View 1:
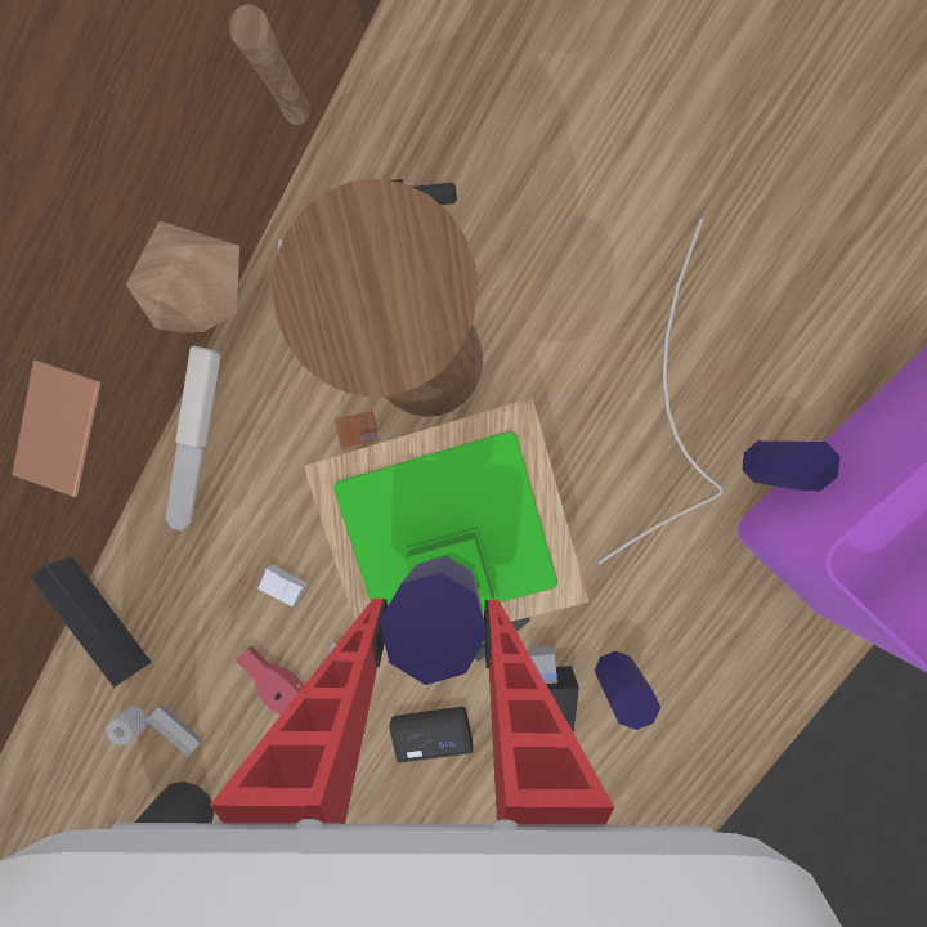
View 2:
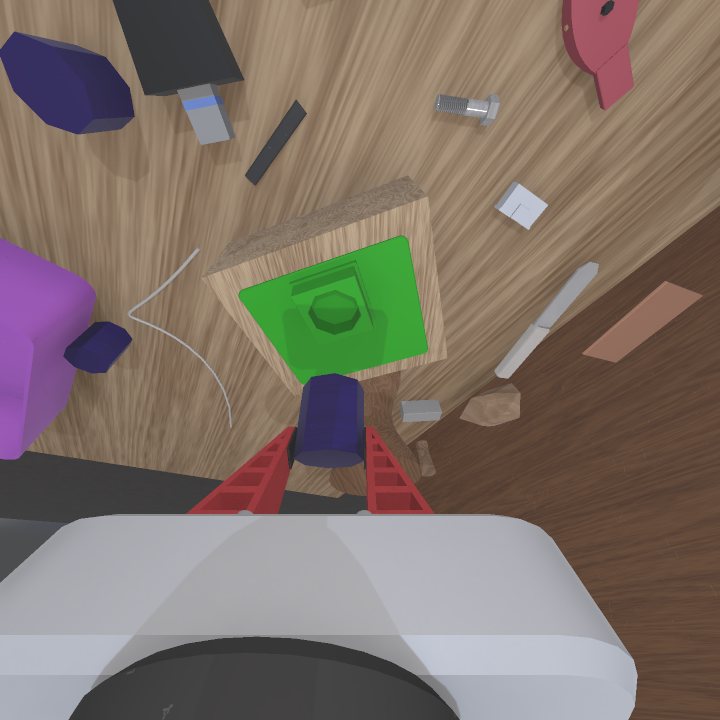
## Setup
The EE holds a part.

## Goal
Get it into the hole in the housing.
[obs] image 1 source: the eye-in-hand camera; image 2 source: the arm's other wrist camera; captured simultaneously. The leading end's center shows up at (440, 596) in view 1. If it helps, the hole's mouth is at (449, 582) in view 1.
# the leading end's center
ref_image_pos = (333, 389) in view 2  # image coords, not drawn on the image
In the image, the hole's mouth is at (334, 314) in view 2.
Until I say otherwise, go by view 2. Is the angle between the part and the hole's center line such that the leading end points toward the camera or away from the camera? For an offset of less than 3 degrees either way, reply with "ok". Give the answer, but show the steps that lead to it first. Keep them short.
If it were straight, the part would be seen about 49° from end-on
It's seen about 61° from end-on
Its tail end leans 61 - 49 = 12° away from the camera, so its leading end points toward the camera
Answer: toward
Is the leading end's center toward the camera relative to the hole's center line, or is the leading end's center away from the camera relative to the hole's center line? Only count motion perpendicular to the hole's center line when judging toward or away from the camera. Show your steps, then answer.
View 2: leading end at (333, 389), hole at (334, 314)
View 1: leading end at (440, 596), hole at (449, 582)
Let g be the gap along the axis, d the offset away from view 2's camera, and s the offset to the right in view 2
s ≈ 0.2 mm
In view 2 it looks 42.4 mm out along the axis: 0.55 g + 0.83 d = 42.4
In view 1 it looks 6.4 mm out along the axis: 0.41 g - 0.9 d + 0.12 s = 6.4
Solving: g = 52.0 mm, d = 16.6 mm
Answer: away
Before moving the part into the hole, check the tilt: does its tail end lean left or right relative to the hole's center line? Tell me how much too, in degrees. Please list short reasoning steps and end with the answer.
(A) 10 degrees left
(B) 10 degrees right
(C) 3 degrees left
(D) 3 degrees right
Leading end at (333, 389)
30 mm back along its center line: (330, 440)
If it were straight, that would be at (333, 435)
The difference has a component of 2.7 px left
At about 1.99 px/mm, that's 2.7 / 1.99 = 1.4 mm
Its tail end leans asin(1.4 / 30) = 3° that way, so its leading end points right
Answer: C
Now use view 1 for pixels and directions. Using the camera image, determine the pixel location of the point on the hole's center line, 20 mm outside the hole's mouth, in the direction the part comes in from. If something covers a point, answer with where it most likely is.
(445, 598)
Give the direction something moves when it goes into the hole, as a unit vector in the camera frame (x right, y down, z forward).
[0.05, -0.10, 0.99]
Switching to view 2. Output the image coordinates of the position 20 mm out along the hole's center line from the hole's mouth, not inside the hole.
(334, 332)
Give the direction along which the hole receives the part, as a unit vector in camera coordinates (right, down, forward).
[-0.06, -0.69, 0.72]
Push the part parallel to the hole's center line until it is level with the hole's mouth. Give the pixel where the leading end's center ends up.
(334, 334)
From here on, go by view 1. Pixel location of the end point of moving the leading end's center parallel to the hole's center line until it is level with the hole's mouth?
(452, 555)
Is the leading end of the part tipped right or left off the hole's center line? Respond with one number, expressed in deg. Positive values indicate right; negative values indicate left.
-1
